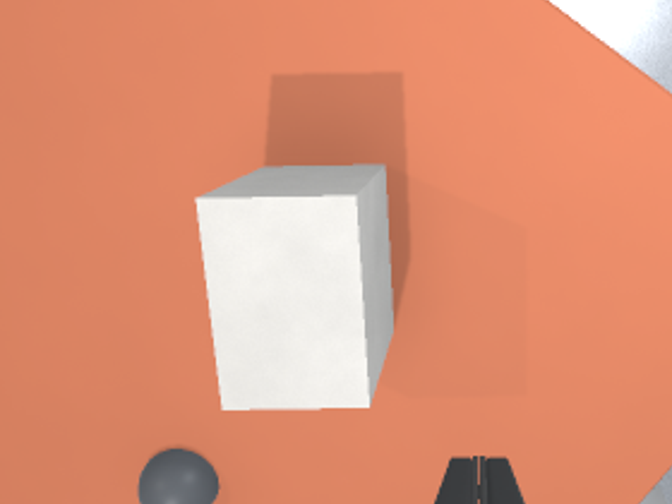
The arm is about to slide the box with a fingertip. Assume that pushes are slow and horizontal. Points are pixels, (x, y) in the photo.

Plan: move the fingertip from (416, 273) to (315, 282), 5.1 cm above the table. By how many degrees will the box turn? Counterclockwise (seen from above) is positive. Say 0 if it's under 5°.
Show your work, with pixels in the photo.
In the photo, it goes mostly left.
The center of mass is at (311, 275). Projected to the push's height, it's at (306, 281).
The push's line passes through the center of mass.
Pushing left, through the center of mass, slides it with almost no turn.
Answer: 0
